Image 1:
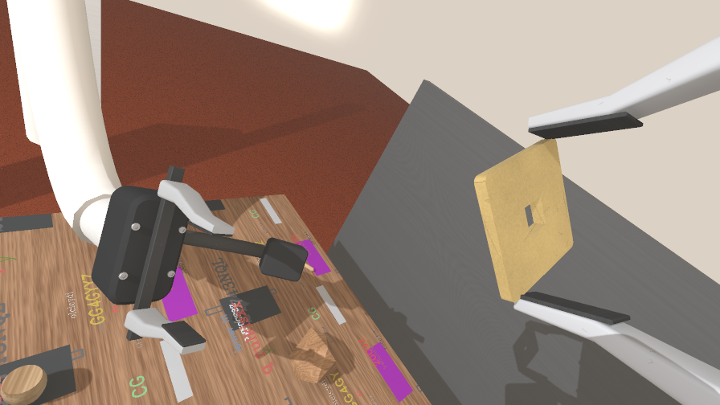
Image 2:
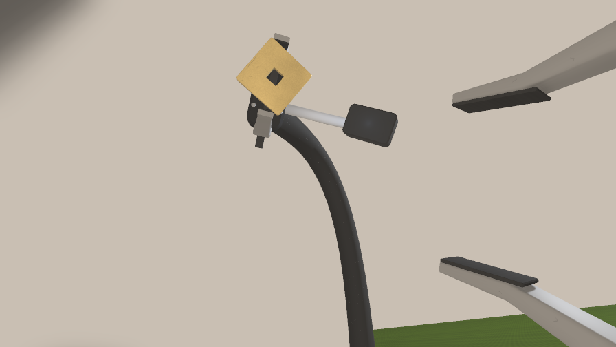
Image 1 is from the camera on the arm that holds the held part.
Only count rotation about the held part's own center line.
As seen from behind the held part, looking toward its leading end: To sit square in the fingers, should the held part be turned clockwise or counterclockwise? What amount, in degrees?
clockwise, 27.7°

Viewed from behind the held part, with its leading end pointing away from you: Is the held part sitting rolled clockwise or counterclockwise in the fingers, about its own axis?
counterclockwise

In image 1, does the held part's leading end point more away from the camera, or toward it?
away

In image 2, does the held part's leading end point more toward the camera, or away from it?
toward
